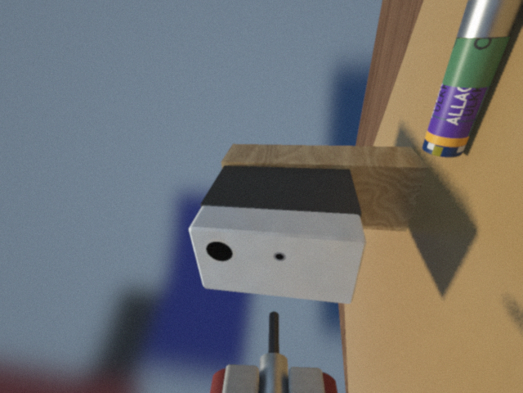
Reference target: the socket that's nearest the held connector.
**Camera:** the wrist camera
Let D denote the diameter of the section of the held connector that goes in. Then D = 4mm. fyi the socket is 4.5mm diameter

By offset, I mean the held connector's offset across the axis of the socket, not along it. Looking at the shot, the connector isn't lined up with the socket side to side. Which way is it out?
Right
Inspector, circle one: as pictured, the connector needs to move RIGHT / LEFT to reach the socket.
Left
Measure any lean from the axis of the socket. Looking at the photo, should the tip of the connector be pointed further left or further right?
It should be pointed further right.
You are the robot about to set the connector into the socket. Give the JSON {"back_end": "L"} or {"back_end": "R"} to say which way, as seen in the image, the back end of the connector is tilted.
{"back_end": "R"}
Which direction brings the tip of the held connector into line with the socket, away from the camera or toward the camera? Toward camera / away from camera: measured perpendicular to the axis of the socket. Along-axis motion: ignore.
Away
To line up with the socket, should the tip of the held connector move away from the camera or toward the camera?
Away
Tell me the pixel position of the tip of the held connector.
(274, 313)
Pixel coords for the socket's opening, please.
(279, 256)
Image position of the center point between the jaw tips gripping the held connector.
(273, 378)
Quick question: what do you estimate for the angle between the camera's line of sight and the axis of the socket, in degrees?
46.4°
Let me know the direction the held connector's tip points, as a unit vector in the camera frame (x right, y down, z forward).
[0.05, -0.53, 0.85]
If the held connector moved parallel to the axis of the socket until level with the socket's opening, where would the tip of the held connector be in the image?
(281, 253)
